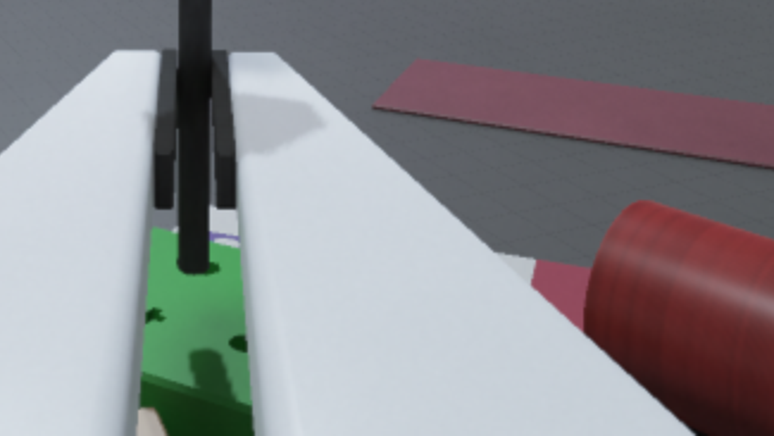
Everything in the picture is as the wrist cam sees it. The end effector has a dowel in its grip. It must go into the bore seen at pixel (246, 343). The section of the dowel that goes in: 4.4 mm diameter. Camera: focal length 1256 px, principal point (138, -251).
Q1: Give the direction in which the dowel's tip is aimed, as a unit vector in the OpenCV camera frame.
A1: [0.00, 0.98, 0.17]

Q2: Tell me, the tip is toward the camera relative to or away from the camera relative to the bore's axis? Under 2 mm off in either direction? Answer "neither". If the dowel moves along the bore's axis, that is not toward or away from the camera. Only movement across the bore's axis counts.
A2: Away

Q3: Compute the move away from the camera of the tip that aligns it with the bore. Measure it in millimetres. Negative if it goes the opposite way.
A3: -5.3

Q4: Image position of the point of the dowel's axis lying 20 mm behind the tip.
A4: (194, 128)

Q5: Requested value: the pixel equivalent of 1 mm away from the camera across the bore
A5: 4.0

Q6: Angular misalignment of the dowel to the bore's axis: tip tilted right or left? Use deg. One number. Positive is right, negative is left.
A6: -1

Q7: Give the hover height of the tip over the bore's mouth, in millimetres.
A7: 7.7 mm

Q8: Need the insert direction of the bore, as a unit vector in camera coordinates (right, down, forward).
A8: [0.01, 1.00, 0.05]

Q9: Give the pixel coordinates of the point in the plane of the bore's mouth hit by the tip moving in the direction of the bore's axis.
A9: (193, 321)

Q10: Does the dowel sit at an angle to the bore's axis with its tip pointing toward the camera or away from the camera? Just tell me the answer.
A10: Away

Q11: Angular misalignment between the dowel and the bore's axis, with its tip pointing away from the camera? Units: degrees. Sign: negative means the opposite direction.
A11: 7

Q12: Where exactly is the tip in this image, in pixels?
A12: (193, 266)

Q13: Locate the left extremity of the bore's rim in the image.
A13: (228, 342)
